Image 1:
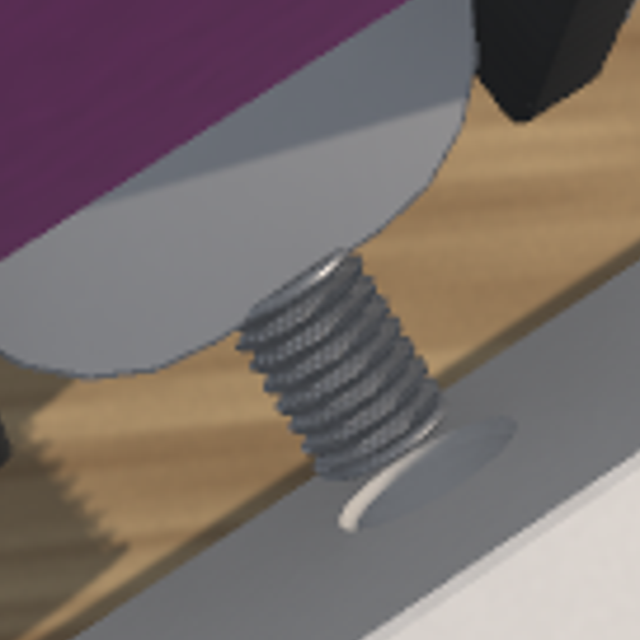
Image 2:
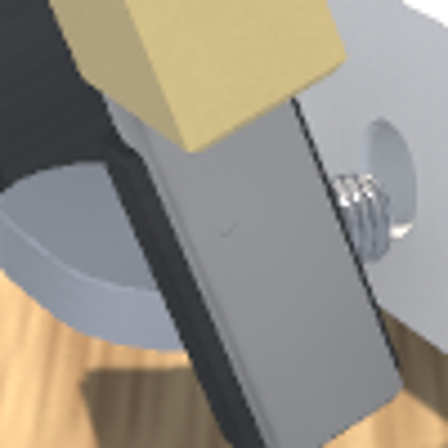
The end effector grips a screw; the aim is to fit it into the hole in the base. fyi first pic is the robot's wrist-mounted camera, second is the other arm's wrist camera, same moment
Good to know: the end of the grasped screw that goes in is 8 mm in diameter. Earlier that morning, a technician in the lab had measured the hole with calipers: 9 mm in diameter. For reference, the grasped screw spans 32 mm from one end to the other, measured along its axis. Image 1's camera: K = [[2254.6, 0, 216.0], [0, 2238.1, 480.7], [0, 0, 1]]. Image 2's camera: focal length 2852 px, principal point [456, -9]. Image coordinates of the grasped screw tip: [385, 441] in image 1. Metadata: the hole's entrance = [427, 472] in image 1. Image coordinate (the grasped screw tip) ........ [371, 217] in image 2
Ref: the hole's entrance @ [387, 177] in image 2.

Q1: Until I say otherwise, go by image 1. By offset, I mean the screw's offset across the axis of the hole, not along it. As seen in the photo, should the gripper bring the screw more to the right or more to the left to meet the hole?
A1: It should bring it more to the right.
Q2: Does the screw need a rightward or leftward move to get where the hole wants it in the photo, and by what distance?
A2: Rightward, 1 mm
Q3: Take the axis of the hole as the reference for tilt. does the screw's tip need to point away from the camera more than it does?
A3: no
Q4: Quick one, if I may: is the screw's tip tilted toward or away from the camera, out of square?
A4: Away
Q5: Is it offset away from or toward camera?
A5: Away
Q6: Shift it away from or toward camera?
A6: Toward
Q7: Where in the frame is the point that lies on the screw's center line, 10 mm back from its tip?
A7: [285, 280]
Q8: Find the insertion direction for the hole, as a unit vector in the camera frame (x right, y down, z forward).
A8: [0.52, 0.83, 0.22]
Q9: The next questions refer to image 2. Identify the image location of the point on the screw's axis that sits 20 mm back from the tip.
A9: [163, 249]
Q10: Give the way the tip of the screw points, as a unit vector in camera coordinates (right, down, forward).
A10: [0.84, -0.09, 0.53]
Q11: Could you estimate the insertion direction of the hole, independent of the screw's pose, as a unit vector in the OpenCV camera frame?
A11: [0.85, -0.13, 0.50]
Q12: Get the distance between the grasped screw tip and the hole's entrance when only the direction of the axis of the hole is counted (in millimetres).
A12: 2
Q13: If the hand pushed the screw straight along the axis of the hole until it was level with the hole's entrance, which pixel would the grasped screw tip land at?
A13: [388, 213]
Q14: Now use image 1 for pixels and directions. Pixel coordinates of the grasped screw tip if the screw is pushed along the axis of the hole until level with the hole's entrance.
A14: [402, 469]
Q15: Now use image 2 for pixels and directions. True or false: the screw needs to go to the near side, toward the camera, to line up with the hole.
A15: True
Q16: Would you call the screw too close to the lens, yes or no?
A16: No
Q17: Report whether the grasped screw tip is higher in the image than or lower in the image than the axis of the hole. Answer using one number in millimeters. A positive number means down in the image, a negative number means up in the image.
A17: 3
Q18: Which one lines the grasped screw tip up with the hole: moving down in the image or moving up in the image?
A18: up
